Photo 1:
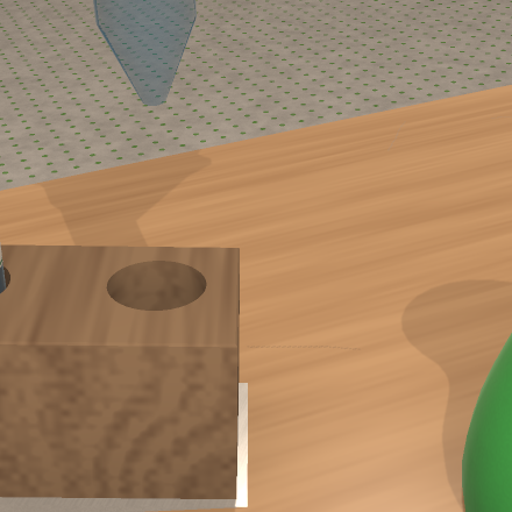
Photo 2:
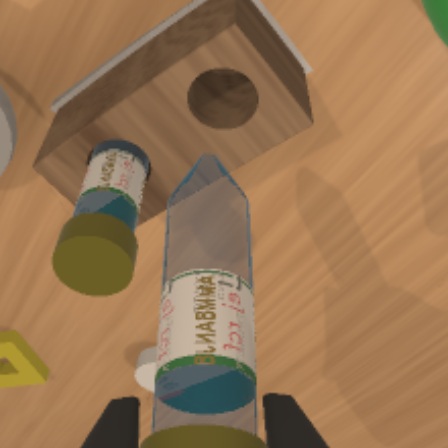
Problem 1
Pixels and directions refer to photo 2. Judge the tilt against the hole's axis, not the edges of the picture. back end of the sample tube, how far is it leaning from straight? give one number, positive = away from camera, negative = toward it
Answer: +6.5°

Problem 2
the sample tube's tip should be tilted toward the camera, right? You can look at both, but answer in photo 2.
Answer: no

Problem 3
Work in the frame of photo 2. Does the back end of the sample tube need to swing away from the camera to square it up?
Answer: No

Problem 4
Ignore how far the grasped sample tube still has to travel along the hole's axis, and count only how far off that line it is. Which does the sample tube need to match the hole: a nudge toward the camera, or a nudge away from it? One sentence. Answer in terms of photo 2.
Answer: It needs a nudge away from the camera.

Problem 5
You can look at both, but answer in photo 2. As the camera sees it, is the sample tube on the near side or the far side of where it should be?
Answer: the near side

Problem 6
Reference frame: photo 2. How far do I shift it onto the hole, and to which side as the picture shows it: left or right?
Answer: 3 mm to the right

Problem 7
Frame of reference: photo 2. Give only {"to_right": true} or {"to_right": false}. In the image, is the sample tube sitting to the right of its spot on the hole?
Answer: {"to_right": false}

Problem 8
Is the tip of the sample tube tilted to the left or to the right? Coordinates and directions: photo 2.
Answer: The tip is tilted to the left.
